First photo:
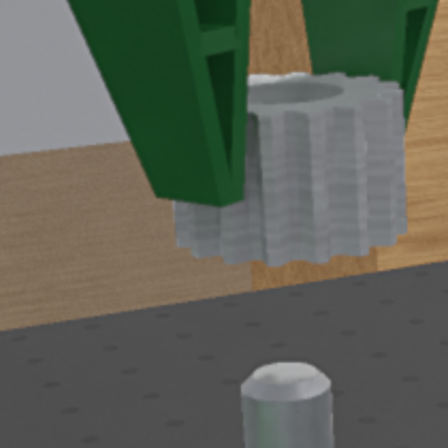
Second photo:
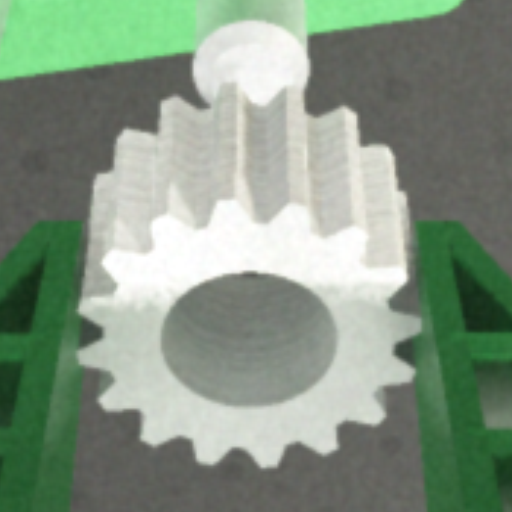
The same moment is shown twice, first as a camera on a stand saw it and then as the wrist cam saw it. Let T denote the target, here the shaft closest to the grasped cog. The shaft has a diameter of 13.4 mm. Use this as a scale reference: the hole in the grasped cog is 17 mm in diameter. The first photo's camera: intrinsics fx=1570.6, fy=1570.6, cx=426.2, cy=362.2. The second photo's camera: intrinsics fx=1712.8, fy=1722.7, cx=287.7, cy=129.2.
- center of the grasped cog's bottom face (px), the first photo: (291, 233)
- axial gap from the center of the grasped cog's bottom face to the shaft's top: 22 mm
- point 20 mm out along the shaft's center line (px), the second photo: (250, 180)
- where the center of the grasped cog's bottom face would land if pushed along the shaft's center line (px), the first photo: (300, 376)

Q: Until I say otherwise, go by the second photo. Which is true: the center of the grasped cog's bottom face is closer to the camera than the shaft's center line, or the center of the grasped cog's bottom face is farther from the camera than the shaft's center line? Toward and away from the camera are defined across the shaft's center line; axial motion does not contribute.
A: farther

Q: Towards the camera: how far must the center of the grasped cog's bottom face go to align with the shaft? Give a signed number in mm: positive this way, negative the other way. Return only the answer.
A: 3
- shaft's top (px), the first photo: (285, 373)
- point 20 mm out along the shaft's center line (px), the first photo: (277, 244)
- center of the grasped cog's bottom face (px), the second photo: (249, 214)
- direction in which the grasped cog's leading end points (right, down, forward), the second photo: [-0.02, -0.55, 0.83]
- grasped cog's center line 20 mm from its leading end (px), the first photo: (283, 94)
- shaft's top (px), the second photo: (250, 80)
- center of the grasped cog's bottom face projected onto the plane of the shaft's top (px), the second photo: (249, 101)
